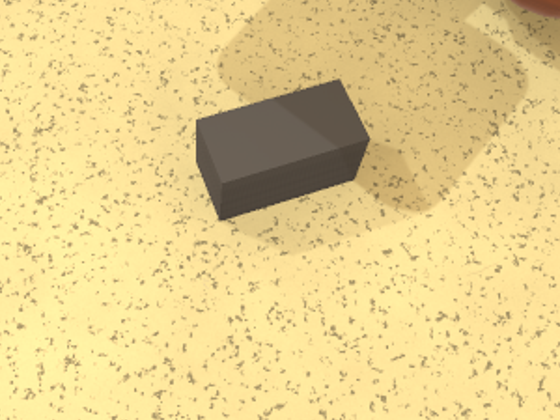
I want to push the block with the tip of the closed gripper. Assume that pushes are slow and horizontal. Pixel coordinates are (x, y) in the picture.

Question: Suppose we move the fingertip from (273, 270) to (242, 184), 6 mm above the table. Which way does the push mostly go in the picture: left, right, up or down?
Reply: up

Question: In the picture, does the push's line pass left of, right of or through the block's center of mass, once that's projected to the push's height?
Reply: Left of it

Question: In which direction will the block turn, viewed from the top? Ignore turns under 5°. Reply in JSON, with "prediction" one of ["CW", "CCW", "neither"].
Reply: {"prediction": "CW"}
